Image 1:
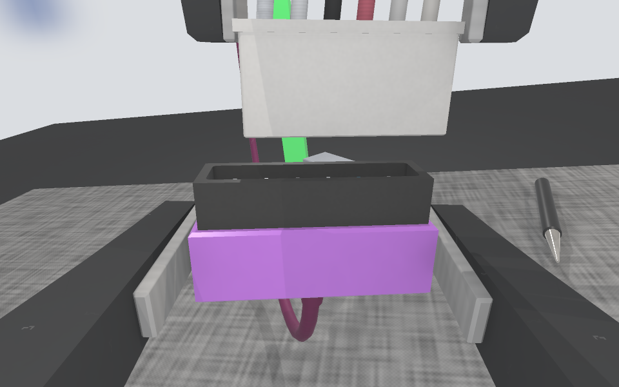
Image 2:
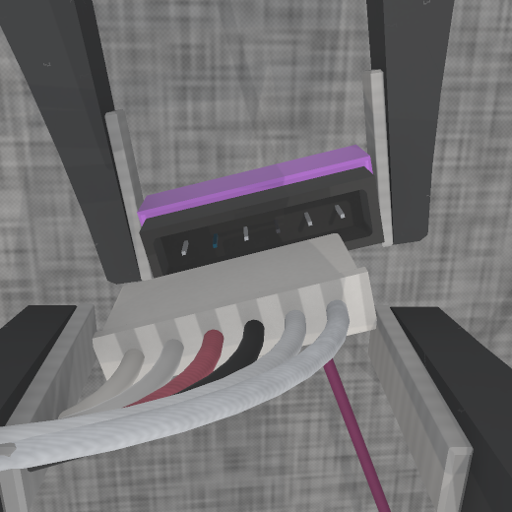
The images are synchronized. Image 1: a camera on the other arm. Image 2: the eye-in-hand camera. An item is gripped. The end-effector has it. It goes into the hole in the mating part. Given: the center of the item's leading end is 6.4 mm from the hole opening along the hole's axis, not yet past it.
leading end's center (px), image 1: [343, 132]
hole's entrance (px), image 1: [313, 170]
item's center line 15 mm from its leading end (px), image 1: [346, 52]
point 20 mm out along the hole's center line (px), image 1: [314, 60]
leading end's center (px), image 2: [234, 281]
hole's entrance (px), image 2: [262, 237]
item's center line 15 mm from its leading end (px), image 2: [233, 318]
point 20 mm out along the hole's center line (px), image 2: [268, 277]
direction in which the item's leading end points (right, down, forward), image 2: [-0.01, -0.40, 0.92]
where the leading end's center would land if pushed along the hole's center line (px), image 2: [234, 268]
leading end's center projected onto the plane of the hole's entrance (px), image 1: [342, 163]

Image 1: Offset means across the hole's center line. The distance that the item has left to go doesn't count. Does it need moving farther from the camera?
No.

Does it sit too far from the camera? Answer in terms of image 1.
Yes.

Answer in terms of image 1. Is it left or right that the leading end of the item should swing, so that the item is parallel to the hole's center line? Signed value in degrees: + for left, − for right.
0

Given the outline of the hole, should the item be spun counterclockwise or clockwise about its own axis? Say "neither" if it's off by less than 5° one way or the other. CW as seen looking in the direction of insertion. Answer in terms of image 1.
neither

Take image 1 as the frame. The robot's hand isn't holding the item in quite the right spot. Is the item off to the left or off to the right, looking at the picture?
It's off to the right.

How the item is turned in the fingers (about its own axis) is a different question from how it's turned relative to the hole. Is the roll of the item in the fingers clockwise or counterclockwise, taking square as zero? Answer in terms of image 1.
counterclockwise
